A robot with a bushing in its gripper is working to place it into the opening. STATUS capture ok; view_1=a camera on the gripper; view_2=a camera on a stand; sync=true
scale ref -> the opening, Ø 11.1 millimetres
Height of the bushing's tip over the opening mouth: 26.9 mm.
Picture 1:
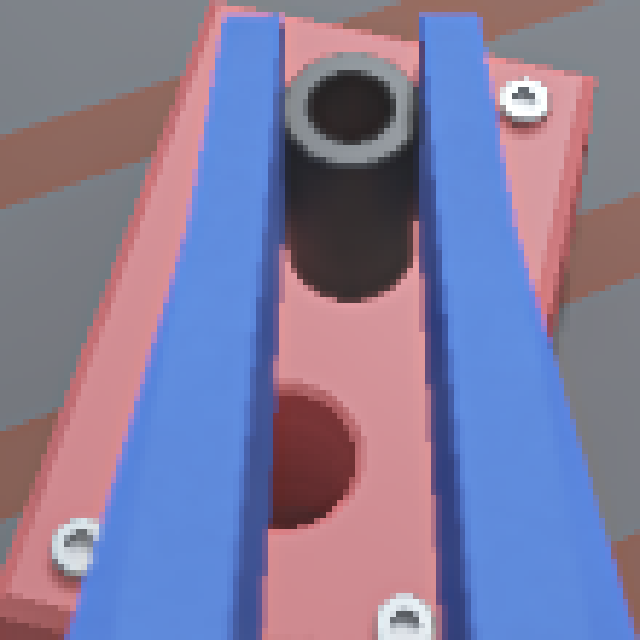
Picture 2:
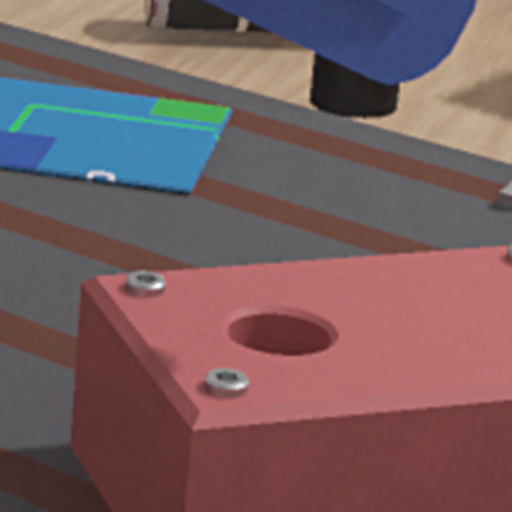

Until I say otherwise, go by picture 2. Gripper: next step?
Move the bushing 4.9 mm left and 2.7 mm away from the camera. Then push it straight in.
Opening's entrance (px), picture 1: (283, 455)
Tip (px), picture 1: (351, 244)
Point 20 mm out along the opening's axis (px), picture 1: (276, 322)
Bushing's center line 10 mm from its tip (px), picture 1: (351, 161)
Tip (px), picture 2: (352, 103)
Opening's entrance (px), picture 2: (279, 329)
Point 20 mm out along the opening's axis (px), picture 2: (298, 153)
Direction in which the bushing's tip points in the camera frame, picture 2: [-0.05, 0.92, 0.39]
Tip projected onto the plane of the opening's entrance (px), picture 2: (324, 346)
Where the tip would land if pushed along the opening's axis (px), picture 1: (351, 430)
